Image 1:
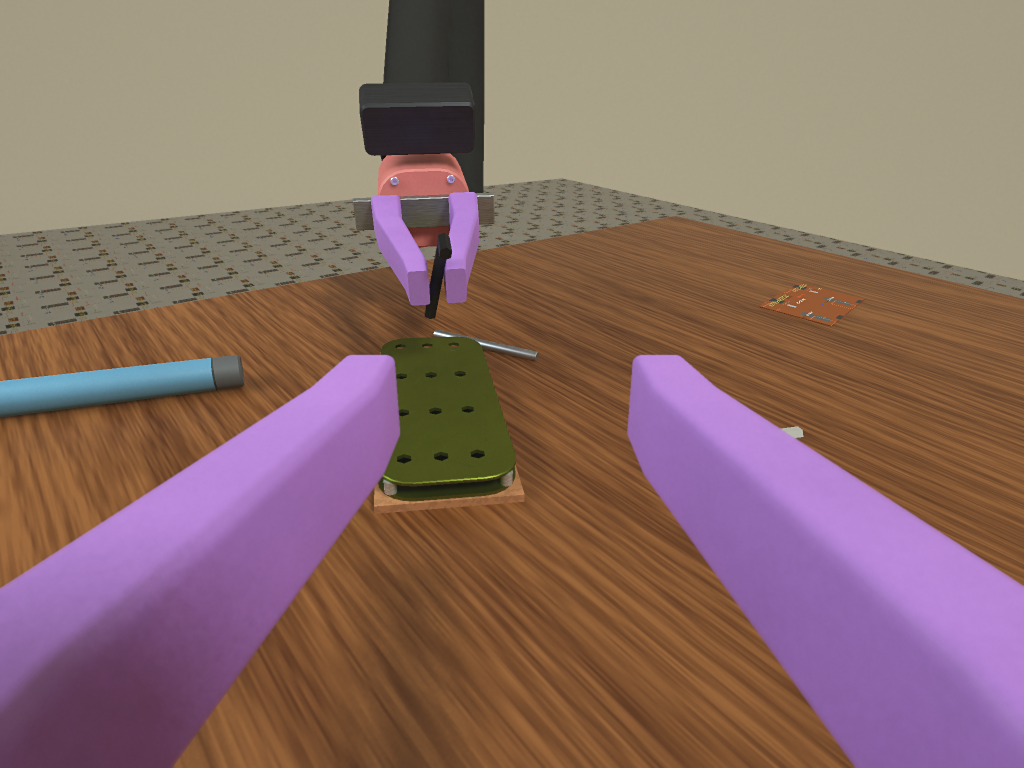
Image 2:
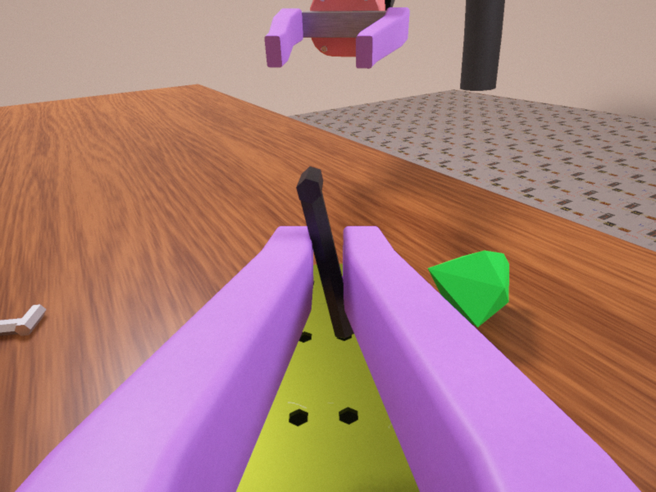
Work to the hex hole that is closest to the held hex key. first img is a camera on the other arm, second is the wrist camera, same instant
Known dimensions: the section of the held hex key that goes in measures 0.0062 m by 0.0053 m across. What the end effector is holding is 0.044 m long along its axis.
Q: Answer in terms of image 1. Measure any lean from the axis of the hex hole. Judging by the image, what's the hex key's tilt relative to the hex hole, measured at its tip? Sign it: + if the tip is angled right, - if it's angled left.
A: -10.5°
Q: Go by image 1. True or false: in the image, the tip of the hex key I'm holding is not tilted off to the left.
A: False
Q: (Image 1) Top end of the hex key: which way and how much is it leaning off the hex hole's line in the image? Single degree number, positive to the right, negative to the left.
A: 10.5°
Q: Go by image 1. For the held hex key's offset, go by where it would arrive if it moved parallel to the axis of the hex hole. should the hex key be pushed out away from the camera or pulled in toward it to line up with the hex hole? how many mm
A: pulled in toward the camera, 0.7 mm
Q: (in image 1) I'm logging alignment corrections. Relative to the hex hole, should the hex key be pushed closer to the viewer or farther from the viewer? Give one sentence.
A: It should be pushed closer to the viewer.
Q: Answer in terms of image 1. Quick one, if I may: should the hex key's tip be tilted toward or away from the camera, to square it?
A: Toward
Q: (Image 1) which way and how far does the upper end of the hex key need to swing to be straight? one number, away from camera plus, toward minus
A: +7.9°
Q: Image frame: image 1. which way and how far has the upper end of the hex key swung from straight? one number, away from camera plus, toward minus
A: -7.9°
